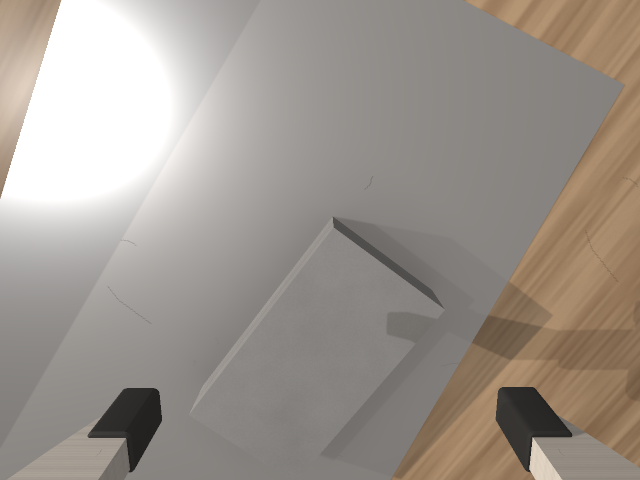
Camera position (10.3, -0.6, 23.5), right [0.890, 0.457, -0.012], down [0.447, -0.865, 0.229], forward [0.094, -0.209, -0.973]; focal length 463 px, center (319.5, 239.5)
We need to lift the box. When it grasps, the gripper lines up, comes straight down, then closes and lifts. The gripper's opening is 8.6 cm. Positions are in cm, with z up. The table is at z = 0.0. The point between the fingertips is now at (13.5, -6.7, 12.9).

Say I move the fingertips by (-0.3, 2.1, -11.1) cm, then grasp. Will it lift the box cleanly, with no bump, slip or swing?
No.

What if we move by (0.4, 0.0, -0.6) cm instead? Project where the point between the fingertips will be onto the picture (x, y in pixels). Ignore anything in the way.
(340, 398)

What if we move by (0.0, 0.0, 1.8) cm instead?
(328, 451)

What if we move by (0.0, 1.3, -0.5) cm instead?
(350, 356)
